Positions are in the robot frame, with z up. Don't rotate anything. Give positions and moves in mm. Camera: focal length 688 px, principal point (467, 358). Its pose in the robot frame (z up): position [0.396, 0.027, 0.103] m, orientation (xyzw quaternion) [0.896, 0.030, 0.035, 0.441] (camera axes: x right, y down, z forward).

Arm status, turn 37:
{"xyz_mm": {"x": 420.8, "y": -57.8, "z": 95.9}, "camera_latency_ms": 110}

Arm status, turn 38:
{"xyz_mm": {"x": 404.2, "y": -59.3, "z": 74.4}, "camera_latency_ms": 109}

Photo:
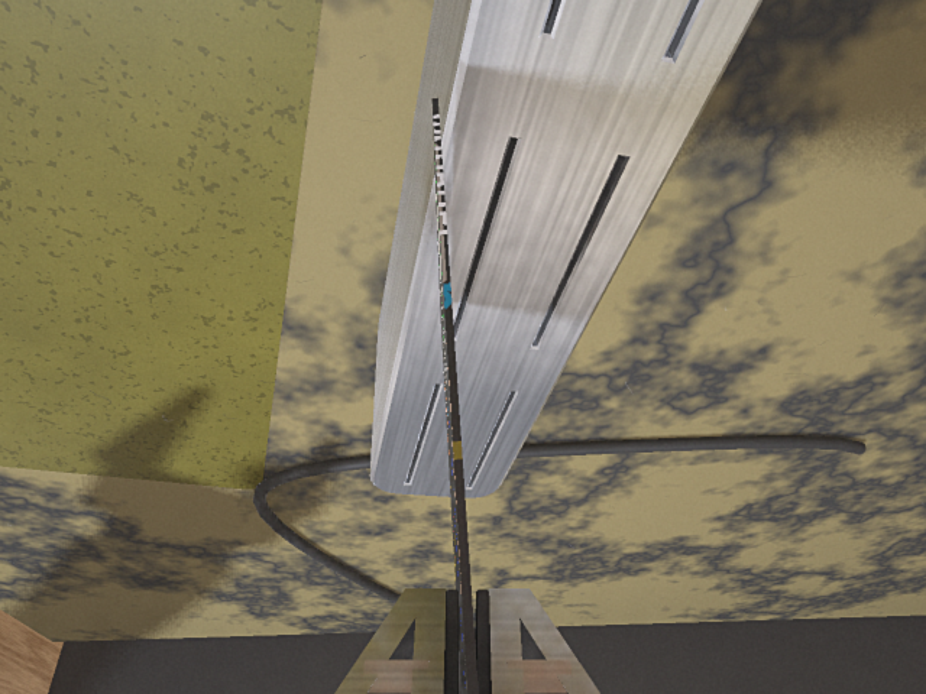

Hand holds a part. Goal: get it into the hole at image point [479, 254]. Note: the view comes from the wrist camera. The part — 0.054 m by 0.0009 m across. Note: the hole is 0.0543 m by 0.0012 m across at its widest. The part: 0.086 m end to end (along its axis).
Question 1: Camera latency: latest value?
109 ms
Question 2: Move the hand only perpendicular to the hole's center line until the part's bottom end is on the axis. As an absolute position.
{"x": 412.9, "y": -72.1, "z": 74.4}
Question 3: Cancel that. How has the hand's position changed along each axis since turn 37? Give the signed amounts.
{"x": -16.6, "y": -1.5, "z": -21.5}
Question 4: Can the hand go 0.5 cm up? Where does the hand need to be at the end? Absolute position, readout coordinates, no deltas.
{"x": 404.2, "y": -59.3, "z": 79.4}
